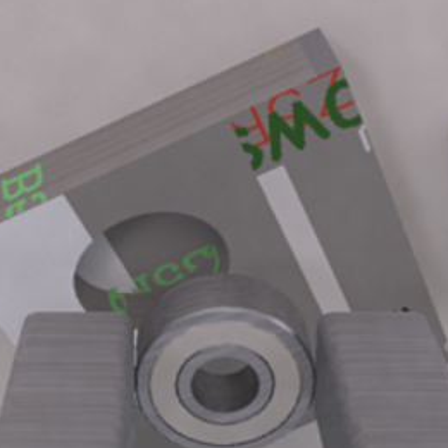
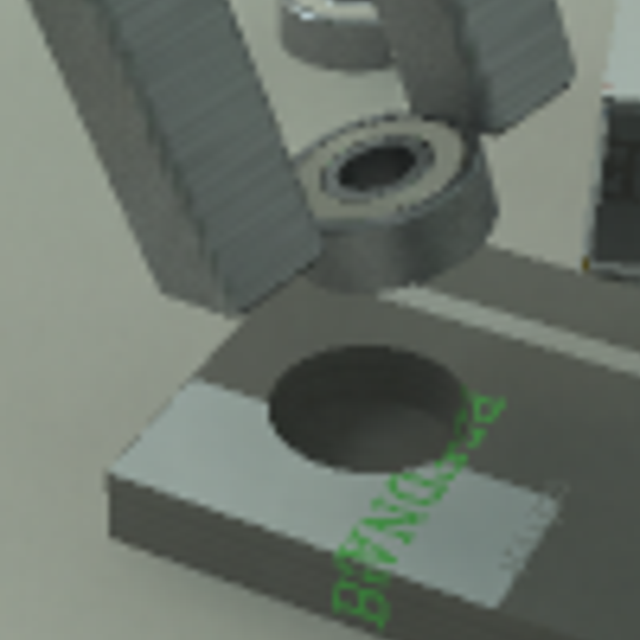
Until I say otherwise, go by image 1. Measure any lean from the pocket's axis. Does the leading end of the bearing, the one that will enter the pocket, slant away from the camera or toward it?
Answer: away

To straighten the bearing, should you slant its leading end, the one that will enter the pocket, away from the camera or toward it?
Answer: toward

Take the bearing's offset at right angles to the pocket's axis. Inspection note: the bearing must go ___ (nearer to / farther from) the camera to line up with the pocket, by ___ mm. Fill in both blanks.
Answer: Farther from, 1.7 mm

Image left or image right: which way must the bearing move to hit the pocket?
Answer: Image left

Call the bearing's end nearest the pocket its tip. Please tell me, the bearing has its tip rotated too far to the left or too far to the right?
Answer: Too far to the right.

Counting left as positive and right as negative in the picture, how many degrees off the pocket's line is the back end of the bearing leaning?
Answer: 8.4°

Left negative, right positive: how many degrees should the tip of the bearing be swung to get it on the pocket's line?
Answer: -8.4°
